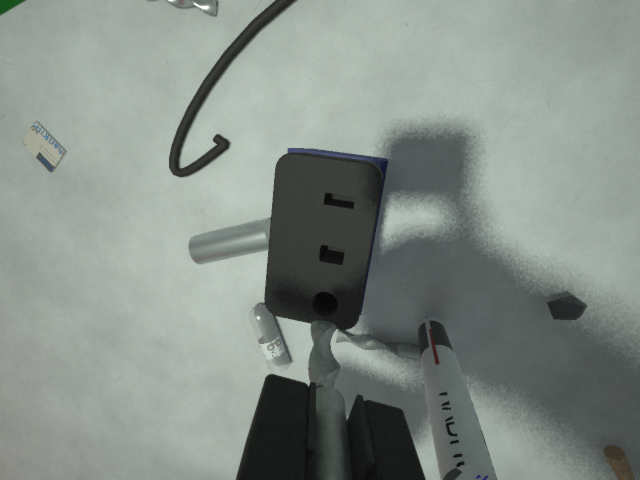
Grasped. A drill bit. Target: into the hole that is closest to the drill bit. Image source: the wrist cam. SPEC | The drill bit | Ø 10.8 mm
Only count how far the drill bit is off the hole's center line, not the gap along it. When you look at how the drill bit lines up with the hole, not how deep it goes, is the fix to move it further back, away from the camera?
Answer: Yes

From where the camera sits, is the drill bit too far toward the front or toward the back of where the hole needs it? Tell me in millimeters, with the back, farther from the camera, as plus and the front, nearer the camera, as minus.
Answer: -5.7 mm

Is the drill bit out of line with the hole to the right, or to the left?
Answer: right

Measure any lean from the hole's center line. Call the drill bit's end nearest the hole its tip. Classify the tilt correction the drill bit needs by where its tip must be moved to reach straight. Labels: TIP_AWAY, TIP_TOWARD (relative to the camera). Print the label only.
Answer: TIP_TOWARD

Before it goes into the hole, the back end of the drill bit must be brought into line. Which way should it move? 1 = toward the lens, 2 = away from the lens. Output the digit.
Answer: 2

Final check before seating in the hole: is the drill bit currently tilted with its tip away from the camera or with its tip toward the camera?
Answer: It is tilted with its tip 6° away from the camera.

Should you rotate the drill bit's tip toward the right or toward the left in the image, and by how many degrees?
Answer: Toward the right, 9°

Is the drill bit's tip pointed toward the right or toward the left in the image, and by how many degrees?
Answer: Toward the left, 9°

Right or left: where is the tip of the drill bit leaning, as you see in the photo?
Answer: left
